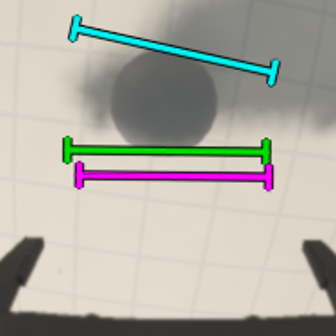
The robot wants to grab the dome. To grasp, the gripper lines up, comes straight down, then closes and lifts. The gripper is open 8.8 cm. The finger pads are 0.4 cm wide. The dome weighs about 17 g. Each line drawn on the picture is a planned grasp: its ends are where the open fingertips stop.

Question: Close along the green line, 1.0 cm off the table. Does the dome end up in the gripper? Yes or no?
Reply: No
